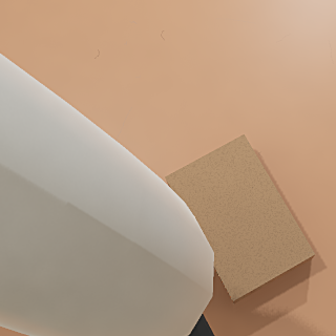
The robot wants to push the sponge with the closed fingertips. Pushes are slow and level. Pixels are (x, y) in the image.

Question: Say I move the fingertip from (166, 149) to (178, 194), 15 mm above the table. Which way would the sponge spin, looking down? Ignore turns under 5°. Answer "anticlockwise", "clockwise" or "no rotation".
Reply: anticlockwise

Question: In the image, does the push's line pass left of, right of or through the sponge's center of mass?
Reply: Left of it

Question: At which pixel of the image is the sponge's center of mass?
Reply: (239, 218)

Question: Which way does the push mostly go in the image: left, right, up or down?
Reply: down
